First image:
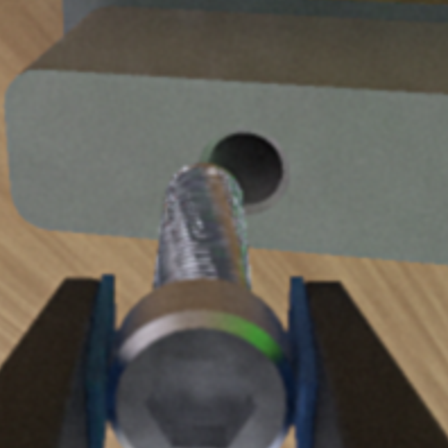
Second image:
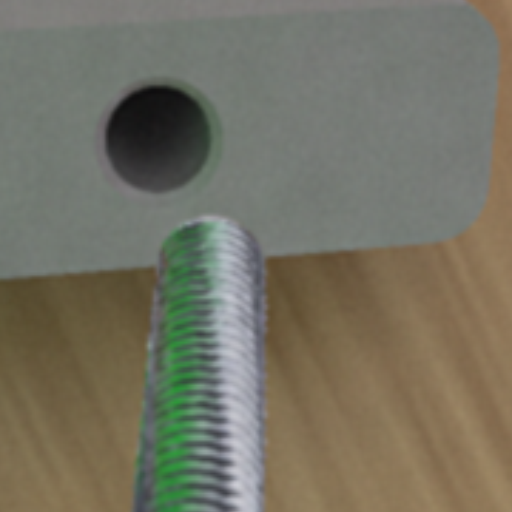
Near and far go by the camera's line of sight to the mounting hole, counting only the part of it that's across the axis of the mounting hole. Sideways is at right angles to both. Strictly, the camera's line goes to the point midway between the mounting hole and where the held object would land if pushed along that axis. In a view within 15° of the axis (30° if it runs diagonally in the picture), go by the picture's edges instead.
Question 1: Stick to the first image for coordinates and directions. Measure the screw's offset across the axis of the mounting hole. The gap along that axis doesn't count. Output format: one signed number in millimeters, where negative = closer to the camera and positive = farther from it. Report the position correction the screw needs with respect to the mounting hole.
3.0
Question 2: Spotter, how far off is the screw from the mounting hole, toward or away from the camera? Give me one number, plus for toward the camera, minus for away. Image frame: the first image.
+3.0 mm
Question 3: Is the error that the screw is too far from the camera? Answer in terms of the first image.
No
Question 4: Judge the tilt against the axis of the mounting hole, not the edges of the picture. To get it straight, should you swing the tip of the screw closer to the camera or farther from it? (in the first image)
closer
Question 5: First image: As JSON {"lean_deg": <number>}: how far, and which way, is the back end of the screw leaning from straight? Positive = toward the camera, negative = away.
{"lean_deg": 10}
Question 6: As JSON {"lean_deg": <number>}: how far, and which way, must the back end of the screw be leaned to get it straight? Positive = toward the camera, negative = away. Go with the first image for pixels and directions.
{"lean_deg": -10}
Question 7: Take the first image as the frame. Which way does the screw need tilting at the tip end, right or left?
Right
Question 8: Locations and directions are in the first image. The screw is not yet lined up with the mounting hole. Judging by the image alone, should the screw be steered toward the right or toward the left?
Toward the right
